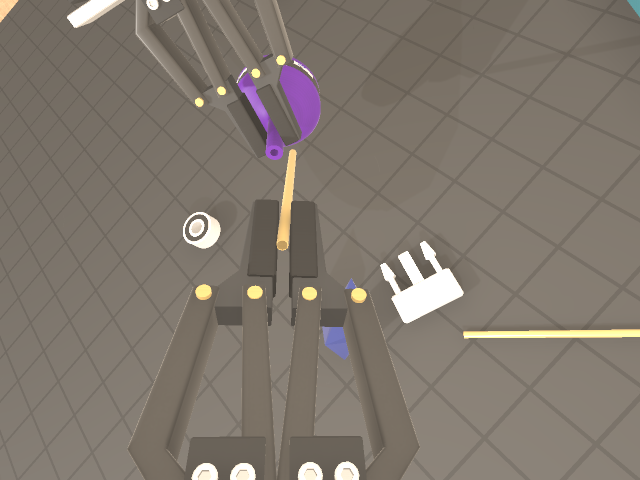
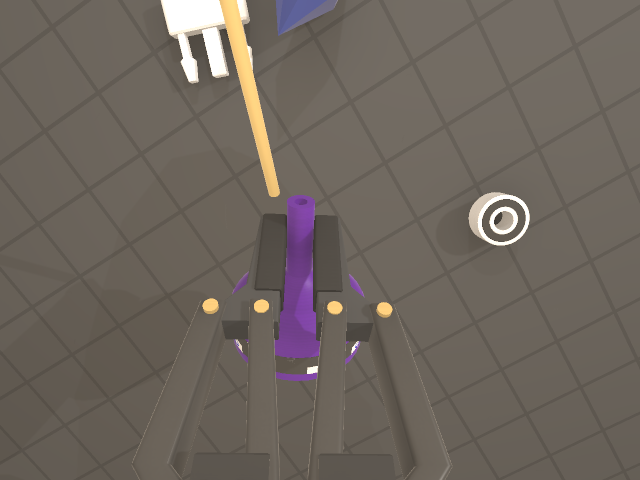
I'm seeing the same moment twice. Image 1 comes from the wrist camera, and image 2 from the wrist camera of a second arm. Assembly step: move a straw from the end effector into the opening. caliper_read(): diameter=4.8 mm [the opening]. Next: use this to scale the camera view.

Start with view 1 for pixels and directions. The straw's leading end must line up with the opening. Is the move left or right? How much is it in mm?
10.6 mm left

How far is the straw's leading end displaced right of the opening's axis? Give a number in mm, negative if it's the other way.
10.6

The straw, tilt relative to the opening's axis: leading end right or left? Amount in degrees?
2° right

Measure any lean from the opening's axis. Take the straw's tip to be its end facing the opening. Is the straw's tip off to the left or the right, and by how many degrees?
The right, 2°

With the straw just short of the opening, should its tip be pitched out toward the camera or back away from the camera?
Out toward the camera

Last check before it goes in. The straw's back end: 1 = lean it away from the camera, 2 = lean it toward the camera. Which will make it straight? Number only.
1
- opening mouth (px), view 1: (274, 152)
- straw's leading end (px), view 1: (292, 152)
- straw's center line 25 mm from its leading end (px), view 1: (291, 166)
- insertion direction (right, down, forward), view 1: [-0.03, -0.75, 0.66]
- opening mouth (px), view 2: (301, 201)
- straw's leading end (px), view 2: (274, 193)
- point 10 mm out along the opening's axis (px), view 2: (301, 175)
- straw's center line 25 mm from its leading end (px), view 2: (260, 137)
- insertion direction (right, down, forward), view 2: [-0.04, 0.82, 0.57]
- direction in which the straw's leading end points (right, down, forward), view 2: [0.09, 0.60, 0.80]
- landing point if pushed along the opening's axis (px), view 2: (274, 195)
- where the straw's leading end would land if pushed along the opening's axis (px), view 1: (292, 151)
